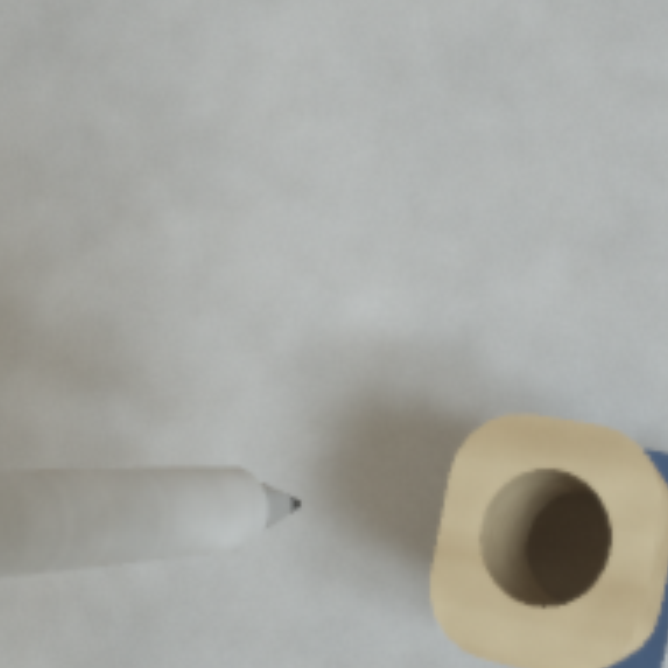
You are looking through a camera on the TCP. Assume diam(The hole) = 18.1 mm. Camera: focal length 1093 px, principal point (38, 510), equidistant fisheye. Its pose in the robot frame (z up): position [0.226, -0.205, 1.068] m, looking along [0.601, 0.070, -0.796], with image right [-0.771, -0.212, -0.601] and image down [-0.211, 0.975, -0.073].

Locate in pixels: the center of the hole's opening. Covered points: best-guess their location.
(545, 537)
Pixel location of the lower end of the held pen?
(298, 503)
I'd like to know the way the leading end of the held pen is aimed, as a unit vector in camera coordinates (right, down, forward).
[0.70, -0.04, 0.71]
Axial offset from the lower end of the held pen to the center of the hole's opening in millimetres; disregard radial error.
Unclear from nearly end-on: roughly 0 to 13 mm. A side view would settle it.
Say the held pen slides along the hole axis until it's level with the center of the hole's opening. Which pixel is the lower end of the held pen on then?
(303, 504)
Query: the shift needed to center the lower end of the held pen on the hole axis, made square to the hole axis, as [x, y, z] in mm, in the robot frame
[-35.3, -3.2, 0.0]
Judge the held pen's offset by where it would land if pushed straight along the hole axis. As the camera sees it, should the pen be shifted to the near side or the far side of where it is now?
the near side
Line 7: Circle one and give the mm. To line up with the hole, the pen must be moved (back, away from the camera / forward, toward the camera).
Forward, toward the camera, 35.3 mm
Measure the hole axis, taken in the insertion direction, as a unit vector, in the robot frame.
[0.00, 0.00, -1.00]
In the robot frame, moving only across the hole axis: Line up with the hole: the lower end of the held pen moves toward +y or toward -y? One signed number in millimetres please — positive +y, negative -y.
-3.2
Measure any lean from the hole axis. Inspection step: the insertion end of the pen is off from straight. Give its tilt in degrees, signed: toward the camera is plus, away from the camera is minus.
6°
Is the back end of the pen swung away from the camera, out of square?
Yes
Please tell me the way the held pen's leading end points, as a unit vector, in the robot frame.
[-0.11, -0.14, -0.98]
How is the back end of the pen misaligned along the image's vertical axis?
Tilted down
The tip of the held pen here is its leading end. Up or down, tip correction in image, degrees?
Down 8°
